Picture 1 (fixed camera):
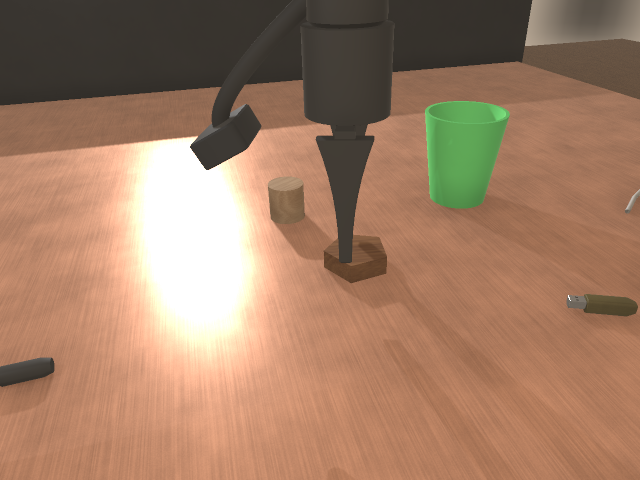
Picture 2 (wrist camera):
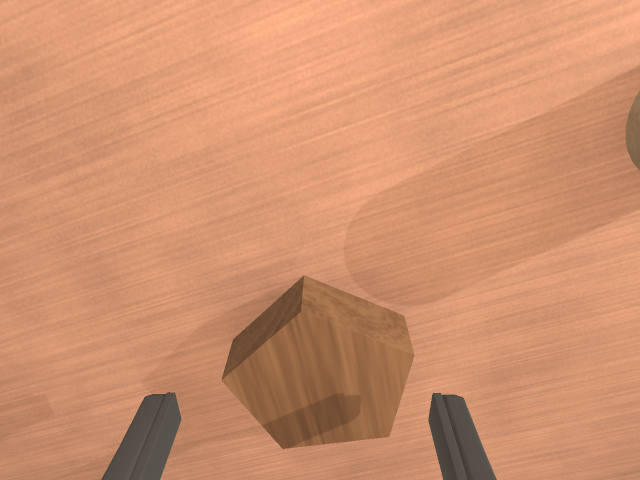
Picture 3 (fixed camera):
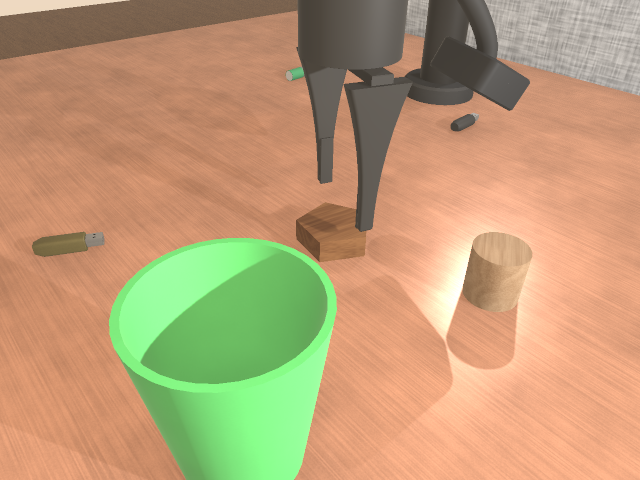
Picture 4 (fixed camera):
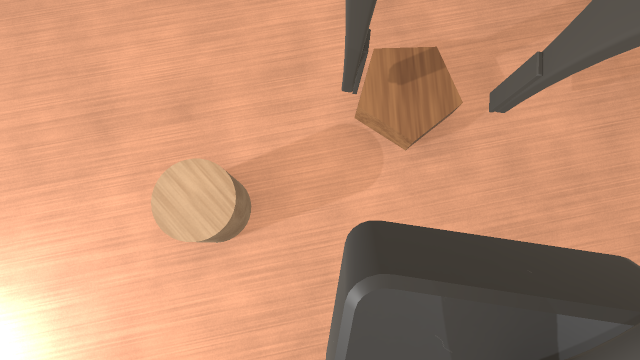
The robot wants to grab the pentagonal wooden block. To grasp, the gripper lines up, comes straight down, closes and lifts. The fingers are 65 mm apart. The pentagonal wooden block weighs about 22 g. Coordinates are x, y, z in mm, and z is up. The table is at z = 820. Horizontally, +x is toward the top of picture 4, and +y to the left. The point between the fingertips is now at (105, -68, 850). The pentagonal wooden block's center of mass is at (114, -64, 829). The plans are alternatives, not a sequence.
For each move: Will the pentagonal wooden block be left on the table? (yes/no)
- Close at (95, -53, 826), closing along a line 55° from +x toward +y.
no
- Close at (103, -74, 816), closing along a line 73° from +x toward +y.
yes
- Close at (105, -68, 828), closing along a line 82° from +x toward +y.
no
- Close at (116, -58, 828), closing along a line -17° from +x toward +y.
no
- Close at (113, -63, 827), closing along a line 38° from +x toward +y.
no
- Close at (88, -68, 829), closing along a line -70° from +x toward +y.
yes
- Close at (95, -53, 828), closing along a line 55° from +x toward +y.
no
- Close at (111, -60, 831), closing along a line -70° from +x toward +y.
no
